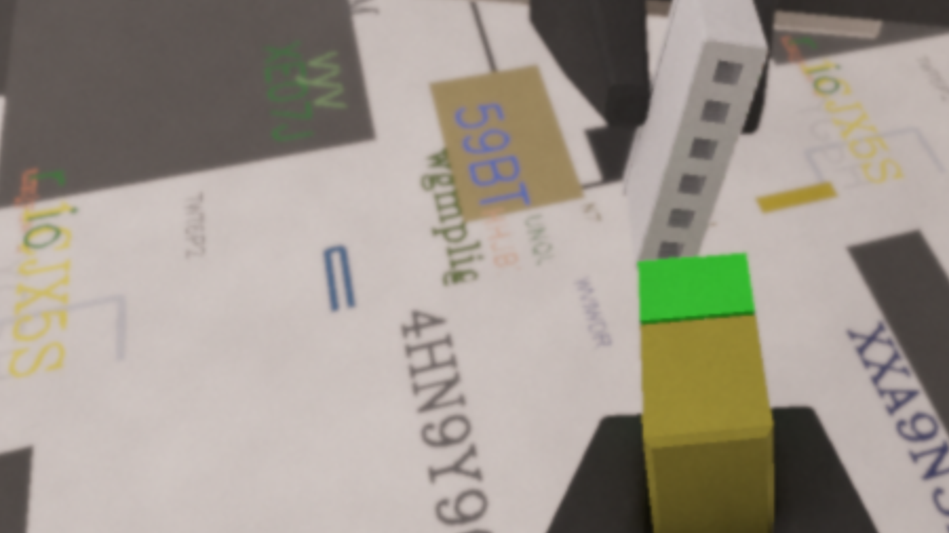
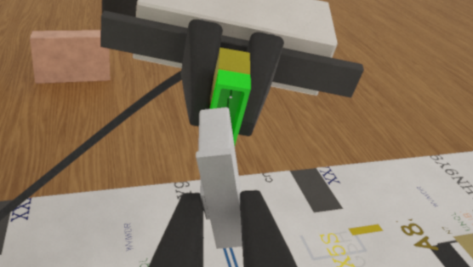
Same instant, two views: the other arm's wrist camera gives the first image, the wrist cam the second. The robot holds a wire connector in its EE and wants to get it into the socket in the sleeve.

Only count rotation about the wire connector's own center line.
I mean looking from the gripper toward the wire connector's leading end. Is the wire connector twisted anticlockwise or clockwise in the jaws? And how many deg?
5 degrees anticlockwise

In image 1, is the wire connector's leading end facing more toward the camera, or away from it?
Toward

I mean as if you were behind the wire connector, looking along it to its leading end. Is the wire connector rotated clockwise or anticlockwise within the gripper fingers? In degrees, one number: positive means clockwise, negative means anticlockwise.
-5

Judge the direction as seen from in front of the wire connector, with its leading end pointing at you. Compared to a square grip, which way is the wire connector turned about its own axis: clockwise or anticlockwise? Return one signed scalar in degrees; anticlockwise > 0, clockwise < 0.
-5

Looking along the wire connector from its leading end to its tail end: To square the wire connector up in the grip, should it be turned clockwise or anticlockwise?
Anticlockwise
